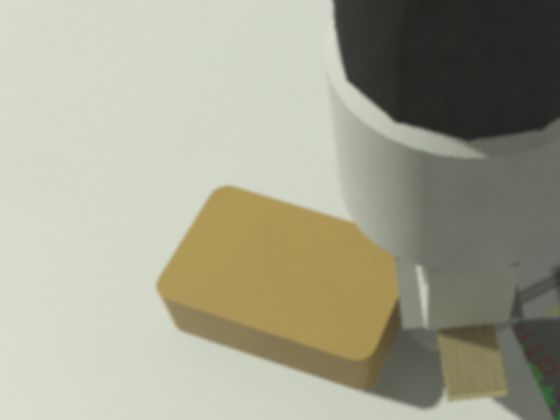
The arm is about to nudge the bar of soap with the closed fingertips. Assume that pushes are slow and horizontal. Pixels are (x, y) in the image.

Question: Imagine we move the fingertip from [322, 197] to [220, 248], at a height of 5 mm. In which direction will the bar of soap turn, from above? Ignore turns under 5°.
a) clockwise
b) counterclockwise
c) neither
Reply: b
